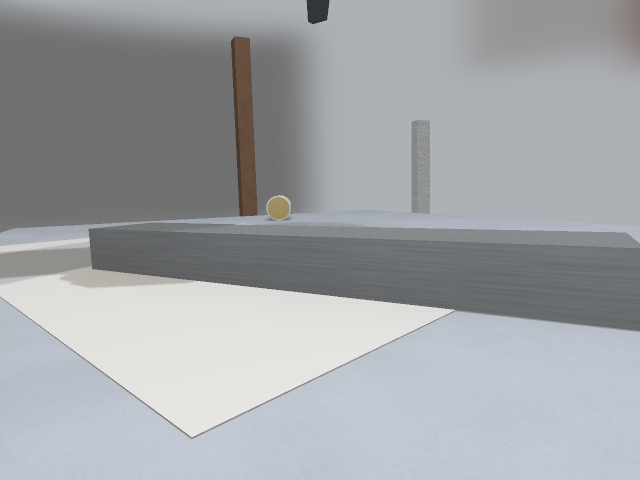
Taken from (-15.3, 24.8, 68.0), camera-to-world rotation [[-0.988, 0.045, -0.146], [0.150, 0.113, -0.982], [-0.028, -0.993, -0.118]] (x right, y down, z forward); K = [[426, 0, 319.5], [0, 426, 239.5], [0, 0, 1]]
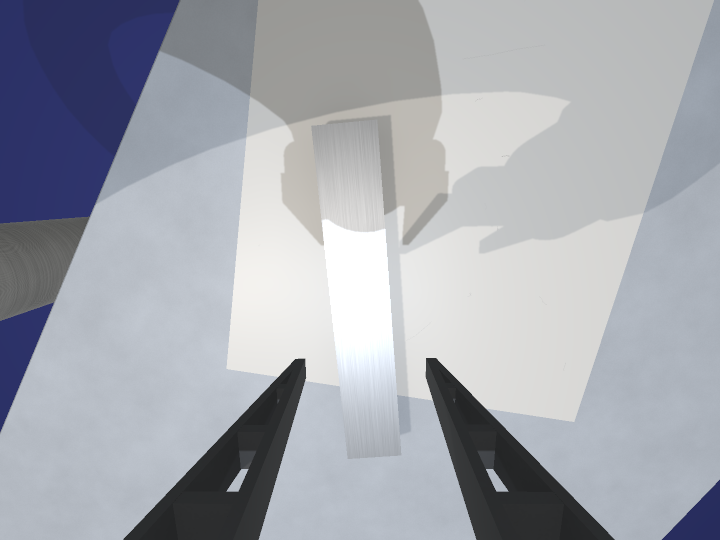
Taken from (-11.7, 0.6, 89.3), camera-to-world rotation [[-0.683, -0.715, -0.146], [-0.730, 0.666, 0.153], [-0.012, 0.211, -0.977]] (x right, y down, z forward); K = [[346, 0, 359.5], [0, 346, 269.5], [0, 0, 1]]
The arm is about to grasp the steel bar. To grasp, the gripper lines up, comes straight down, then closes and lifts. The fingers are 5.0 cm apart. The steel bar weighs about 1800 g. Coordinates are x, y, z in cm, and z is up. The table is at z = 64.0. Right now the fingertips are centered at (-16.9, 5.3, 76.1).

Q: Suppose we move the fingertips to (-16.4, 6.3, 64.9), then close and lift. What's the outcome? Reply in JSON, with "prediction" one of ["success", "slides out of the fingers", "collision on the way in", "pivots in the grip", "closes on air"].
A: {"prediction": "collision on the way in"}

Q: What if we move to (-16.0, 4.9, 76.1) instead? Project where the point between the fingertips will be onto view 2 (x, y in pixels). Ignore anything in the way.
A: (358, 348)

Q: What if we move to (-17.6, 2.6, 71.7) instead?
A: (410, 304)

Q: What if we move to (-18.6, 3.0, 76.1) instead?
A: (434, 359)

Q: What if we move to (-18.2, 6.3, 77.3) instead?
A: (371, 420)

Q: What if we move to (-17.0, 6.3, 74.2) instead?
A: (351, 362)

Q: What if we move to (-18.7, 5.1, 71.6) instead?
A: (389, 347)

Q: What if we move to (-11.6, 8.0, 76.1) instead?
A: (227, 321)

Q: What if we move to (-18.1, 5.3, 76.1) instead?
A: (385, 387)
